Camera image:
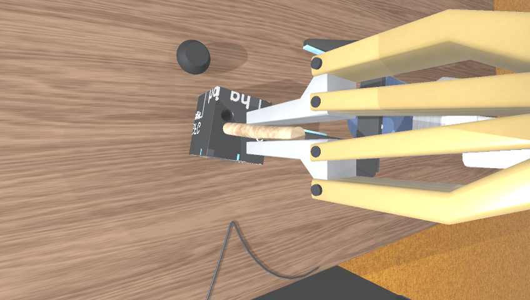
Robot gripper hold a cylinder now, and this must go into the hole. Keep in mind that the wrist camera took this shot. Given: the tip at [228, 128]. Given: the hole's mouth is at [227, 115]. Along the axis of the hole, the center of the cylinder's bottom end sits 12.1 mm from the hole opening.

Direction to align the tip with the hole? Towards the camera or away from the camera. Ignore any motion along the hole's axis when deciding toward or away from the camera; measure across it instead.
away
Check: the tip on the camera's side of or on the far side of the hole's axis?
camera's side
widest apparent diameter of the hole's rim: 12 px
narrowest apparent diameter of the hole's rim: 11 px
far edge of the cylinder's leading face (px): [233, 127]
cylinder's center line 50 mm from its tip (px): [264, 132]
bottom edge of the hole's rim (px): [228, 121]
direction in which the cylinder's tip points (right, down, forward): [-0.52, -0.11, 0.85]
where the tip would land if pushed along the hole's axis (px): [222, 129]
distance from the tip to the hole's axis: 11.8 mm
